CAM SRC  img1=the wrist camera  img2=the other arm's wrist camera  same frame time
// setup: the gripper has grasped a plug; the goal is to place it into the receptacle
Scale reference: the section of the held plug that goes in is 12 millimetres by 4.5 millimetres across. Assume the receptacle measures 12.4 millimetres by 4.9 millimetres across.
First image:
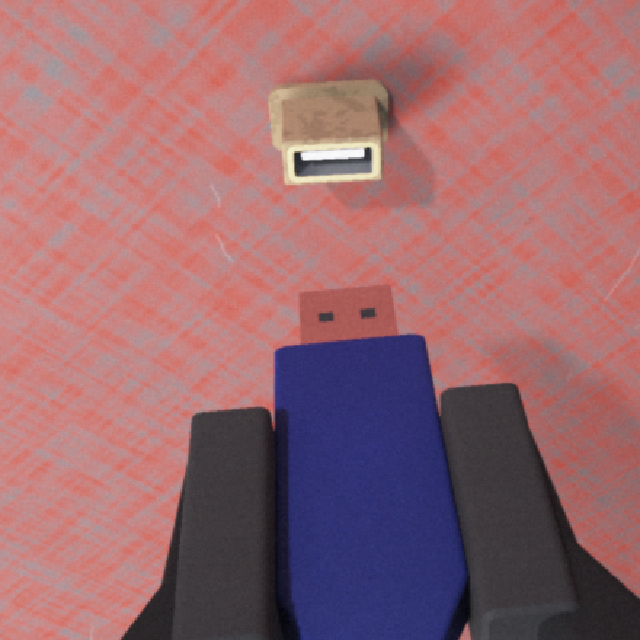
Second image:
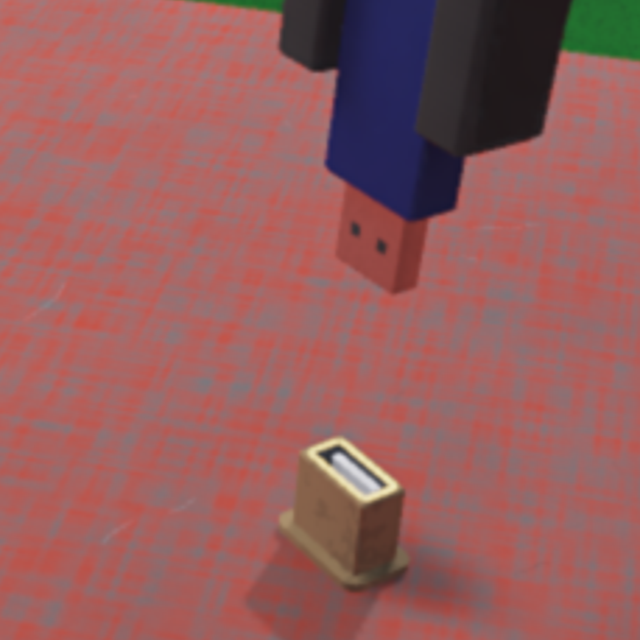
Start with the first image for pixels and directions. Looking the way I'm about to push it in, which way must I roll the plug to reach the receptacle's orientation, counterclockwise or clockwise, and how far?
Clockwise, 2°.
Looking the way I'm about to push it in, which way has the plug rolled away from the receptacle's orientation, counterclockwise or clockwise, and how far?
Counterclockwise, 2°.
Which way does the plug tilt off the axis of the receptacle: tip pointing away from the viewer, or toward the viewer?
Away
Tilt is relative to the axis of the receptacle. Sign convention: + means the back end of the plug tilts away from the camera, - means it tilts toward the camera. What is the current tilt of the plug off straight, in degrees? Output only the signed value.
-3
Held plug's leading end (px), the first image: (345, 300)
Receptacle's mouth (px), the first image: (333, 162)
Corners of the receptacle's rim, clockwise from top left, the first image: (292, 151), (372, 146), (373, 173), (294, 177)
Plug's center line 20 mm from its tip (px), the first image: (355, 409)
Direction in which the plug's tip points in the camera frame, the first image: [-0.08, -0.61, 0.79]
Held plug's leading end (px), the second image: (375, 272)
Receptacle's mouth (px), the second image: (351, 469)
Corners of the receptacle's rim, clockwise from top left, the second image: (312, 452), (339, 442), (391, 486), (364, 497)
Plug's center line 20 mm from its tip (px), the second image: (398, 131)
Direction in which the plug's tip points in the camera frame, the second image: [-0.09, 0.78, 0.62]
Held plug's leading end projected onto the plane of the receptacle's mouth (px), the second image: (351, 469)
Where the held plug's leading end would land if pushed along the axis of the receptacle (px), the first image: (333, 162)
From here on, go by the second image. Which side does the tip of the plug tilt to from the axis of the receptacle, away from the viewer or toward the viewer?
Toward
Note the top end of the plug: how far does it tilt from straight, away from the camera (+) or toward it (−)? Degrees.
2°
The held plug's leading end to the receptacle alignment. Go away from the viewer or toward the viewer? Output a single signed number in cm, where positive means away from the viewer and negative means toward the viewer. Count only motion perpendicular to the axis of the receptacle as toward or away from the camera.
0.00
